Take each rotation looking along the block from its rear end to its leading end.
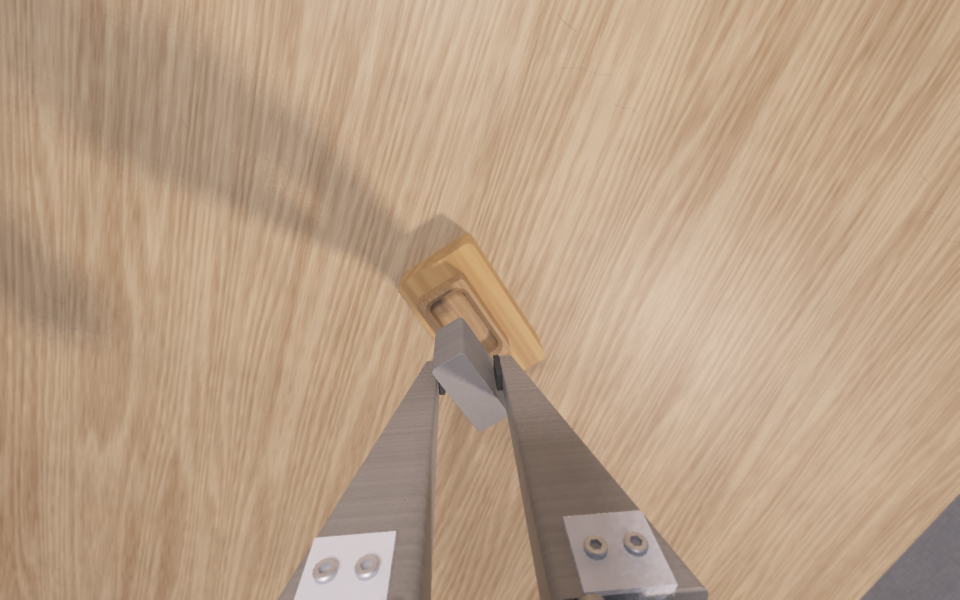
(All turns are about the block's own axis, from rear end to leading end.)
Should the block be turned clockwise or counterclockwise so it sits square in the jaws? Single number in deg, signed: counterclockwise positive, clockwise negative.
-29
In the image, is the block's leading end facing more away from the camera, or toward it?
Away
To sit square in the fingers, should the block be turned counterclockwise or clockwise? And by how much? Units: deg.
Clockwise, 29°
